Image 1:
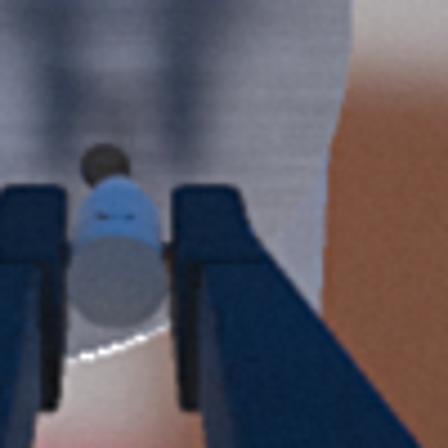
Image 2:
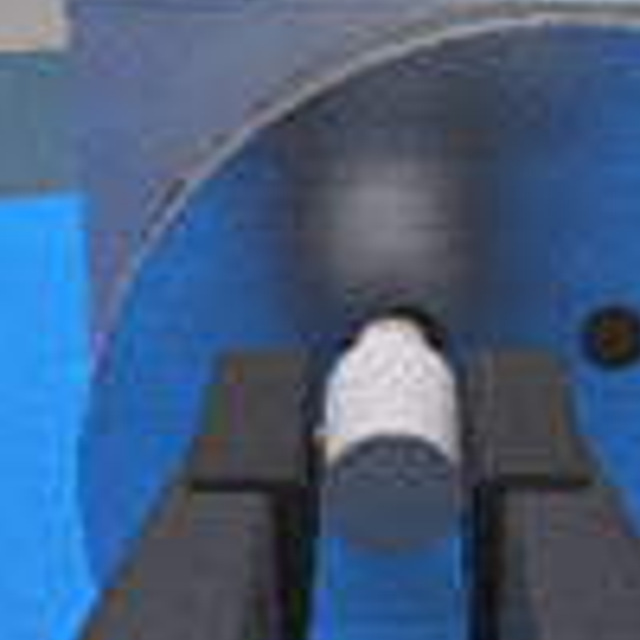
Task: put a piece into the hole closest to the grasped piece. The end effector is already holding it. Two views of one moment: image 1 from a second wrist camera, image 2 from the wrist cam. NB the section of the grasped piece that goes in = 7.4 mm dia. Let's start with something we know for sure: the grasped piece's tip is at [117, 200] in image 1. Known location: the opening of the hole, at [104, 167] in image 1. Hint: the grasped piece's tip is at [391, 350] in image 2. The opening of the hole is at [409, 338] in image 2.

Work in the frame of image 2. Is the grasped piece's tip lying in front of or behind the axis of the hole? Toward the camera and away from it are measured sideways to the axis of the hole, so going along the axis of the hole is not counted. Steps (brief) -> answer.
Image 2: tip at [391, 350], hole at [409, 338]
Image 1: tip at [117, 200], hole at [104, 167]
Let g be the gap along the axis, d the offset away from image 2's camera, and s the offset to the right in image 2
s ≈ -2.0 mm
In image 2 it looks 1.1 mm out along the axis: 0.34 g + 0.94 d + 0.01 s = 1.1
In image 1 it looks 4.7 mm out along the axis: 0.31 g - 0.95 d + 0.07 s = 4.7
Solving: g = 9.1 mm, d = -2.1 mm
=> In front
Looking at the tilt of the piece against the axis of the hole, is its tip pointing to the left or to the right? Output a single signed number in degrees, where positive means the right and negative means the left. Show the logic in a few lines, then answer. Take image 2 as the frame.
Tip at [391, 350]
30 mm back along its center line: [392, 480]
If it were straight, that would be at [393, 470]
The difference has a component of 1.2 px to the left
At about 11.44 px/mm, that's 1.2 / 11.44 = 0.1 mm
Its rear end leans asin(0.1 / 30) = 0° that way
=> 0
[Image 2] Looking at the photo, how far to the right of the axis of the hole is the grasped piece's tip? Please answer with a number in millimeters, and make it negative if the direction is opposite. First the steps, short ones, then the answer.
Tip at [391, 350], hole at [409, 338]
Gap along the axis ≈ 9.2 mm
Pushed straight in, it lands at [391, 320]
Its miss has a component of 18.0 px to the left
Scale that way ≈ 9.21 px/mm
Offset = 18.0 / 9.21 = 2.0 mm
=> -2.0
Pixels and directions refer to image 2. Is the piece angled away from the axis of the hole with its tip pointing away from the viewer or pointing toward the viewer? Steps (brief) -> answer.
If it were straight, the piece would be seen about 20° from end-on
It's seen about 22° from end-on
Its rear end leans 22 - 20 = 2° away from the viewer, so its tip points toward the viewer
=> Toward
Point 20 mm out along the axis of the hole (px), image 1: [102, 212]
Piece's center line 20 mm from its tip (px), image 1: [117, 246]
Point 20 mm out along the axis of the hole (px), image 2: [412, 408]
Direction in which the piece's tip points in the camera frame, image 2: [-0.05, -0.41, 0.91]
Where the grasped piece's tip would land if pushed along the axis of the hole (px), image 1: [117, 180]
